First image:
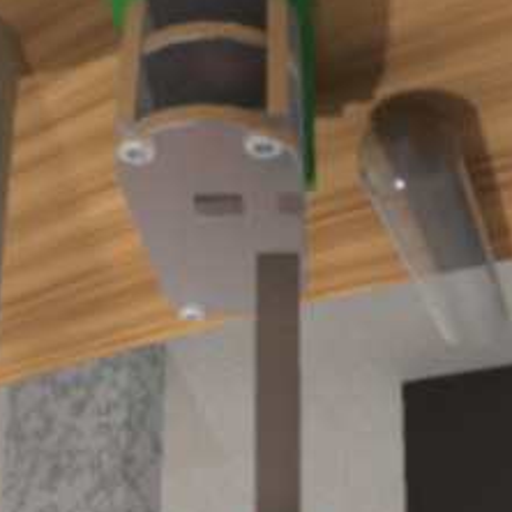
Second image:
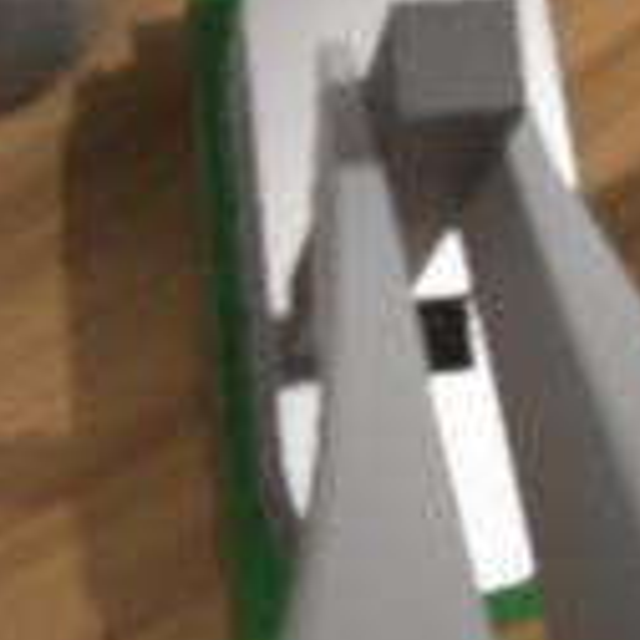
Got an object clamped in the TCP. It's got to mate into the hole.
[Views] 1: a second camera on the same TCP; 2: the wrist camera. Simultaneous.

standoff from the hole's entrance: 10.7 mm
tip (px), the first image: (277, 260)
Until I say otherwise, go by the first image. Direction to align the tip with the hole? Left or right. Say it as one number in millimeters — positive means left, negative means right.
10.2
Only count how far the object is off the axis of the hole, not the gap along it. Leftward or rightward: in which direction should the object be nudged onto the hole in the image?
Leftward
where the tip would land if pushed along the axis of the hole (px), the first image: (277, 207)
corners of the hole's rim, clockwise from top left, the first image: (193, 195), (241, 193), (244, 216), (198, 218)
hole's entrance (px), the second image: (428, 336)
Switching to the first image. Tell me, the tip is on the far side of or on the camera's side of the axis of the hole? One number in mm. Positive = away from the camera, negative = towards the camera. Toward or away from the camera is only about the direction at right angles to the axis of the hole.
0.3
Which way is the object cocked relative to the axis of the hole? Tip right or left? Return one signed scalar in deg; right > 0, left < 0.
0
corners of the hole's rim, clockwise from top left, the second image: (379, 301), (466, 291), (476, 371), (388, 381)
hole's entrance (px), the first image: (219, 206)
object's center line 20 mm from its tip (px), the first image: (277, 370)
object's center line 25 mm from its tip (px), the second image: (360, 258)
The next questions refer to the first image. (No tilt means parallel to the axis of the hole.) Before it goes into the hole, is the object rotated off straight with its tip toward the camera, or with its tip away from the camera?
It's rotated with its tip toward the camera.
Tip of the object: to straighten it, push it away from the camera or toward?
Away
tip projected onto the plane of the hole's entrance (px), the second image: (318, 336)
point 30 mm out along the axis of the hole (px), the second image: (479, 278)
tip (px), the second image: (329, 318)
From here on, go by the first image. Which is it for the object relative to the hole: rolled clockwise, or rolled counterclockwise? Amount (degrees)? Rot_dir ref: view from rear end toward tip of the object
3° clockwise
